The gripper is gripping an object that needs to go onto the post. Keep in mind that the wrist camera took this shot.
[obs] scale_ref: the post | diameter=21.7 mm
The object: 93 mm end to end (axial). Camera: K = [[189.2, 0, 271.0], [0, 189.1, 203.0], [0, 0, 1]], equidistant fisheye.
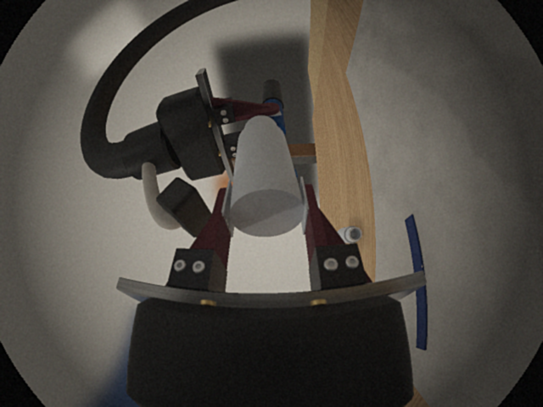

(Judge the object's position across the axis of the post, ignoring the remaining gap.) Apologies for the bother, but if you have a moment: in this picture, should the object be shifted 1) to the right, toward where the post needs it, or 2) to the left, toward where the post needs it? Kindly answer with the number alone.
1
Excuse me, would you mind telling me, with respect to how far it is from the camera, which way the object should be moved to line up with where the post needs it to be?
Farther from the camera
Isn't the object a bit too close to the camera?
Yes
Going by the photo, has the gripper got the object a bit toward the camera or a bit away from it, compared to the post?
A bit toward the camera, 4.4 mm.
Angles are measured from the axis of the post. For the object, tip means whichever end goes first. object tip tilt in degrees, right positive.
-3
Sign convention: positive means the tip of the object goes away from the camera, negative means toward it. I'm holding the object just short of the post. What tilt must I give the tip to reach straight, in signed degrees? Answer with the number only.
-7
